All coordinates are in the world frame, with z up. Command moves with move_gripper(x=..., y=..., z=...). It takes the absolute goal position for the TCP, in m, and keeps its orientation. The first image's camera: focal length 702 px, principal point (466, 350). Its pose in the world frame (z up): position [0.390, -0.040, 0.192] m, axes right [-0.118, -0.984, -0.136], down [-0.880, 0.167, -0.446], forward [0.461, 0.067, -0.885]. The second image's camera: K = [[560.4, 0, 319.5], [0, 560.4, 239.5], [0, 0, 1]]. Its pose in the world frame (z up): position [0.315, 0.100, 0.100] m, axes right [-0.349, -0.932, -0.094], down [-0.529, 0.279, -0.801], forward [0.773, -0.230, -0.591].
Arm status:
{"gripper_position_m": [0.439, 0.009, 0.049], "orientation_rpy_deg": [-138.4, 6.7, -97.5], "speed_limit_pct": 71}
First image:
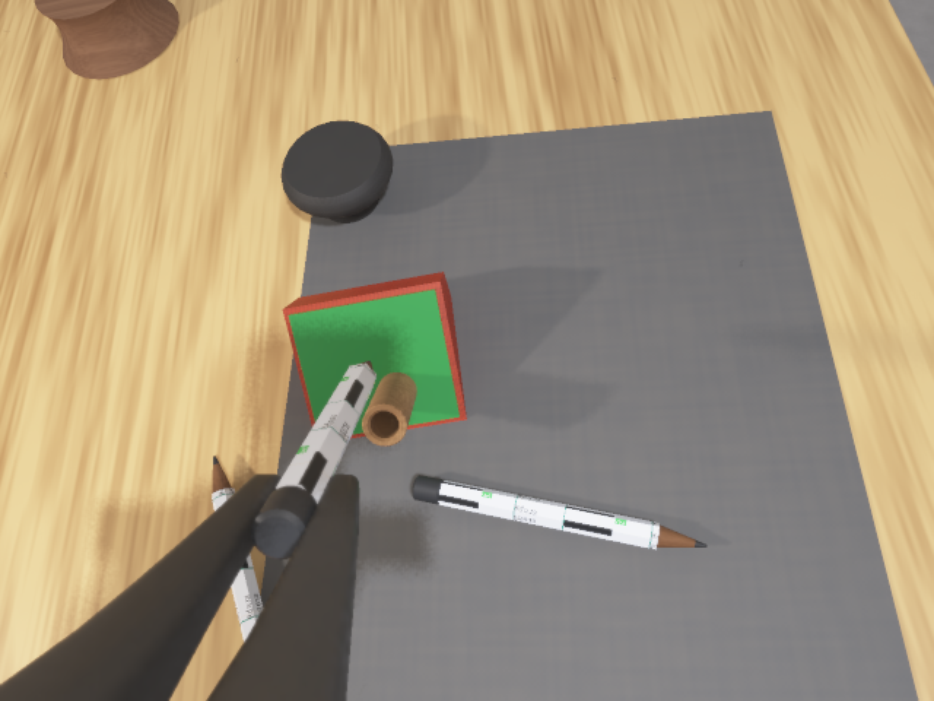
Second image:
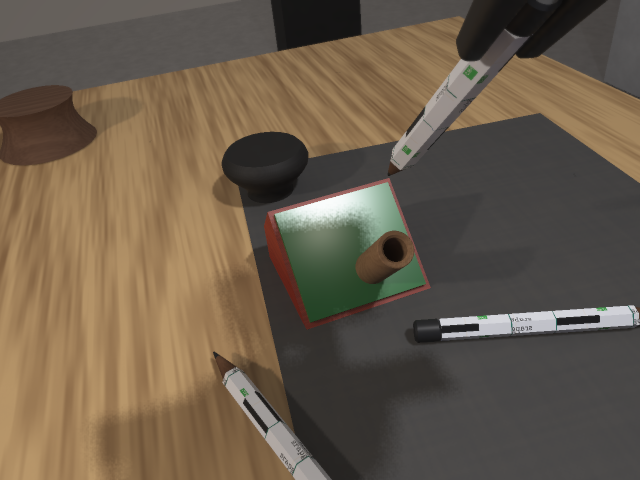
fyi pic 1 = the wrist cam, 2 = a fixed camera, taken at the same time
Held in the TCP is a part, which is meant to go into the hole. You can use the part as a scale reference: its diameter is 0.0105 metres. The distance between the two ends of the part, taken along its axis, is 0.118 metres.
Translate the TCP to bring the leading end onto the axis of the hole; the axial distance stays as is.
move_gripper(x=0.417, y=0.012, z=0.029)
